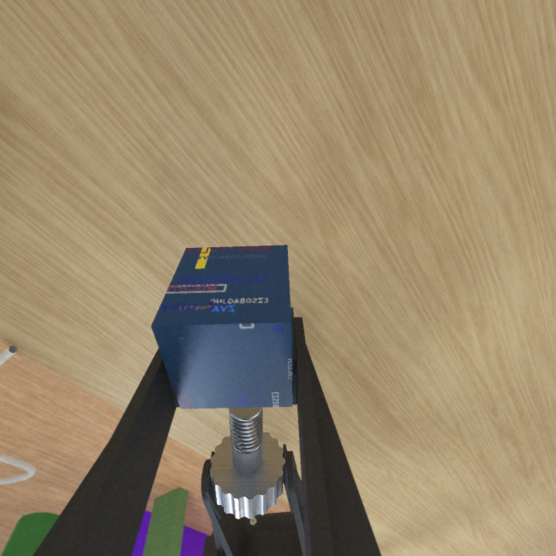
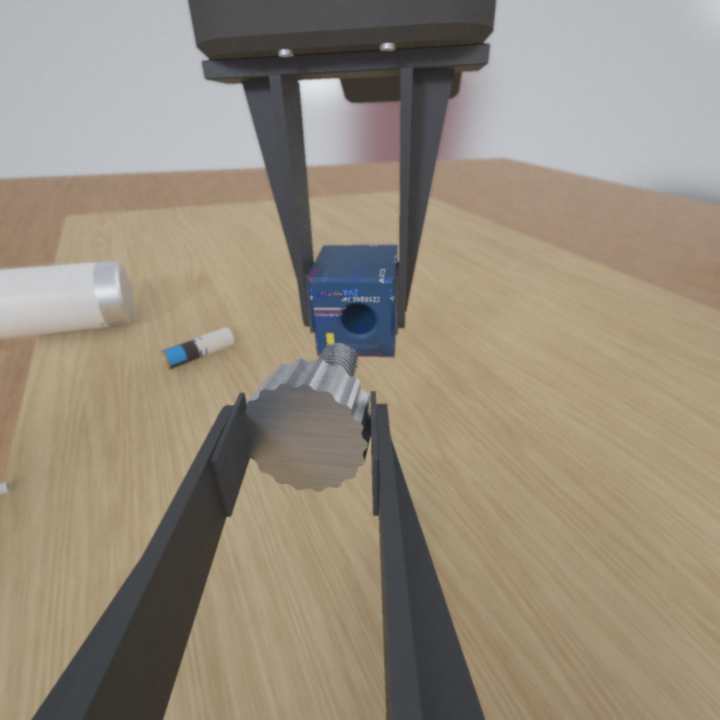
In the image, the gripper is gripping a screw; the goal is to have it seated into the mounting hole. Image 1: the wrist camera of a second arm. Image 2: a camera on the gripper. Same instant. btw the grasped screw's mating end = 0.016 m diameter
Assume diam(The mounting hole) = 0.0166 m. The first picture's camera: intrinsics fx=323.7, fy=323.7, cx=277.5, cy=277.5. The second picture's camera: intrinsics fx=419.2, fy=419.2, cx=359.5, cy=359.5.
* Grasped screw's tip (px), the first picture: [245, 405]
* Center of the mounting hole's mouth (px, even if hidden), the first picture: [248, 362]
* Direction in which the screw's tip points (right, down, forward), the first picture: [0.01, -0.90, -0.44]
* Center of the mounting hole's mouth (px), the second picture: [358, 321]
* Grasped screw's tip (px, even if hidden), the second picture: [339, 359]
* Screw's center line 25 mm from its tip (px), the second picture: [325, 390]
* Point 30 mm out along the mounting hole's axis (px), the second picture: [349, 358]
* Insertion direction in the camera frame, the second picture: [0.11, -0.58, 0.81]
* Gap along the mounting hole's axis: 30.4 mm
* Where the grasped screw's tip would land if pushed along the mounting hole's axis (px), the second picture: [349, 322]
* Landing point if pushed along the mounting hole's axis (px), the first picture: [238, 361]
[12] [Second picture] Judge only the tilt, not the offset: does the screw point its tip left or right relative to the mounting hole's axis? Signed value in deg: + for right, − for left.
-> +5
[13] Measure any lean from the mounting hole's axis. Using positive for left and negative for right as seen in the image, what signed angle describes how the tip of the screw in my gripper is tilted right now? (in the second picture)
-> -5°
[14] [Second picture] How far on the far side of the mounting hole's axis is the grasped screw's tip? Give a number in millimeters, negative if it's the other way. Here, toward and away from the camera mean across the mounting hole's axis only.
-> +1.7
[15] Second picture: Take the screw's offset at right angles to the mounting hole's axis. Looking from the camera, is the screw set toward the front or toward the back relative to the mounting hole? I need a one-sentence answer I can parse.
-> It is set toward the back.
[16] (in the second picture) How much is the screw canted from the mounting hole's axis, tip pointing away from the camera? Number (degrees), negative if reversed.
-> +9
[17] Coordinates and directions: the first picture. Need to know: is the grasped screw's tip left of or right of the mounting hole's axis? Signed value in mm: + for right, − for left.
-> -3.9
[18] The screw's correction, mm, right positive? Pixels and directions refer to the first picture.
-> 3.9 mm
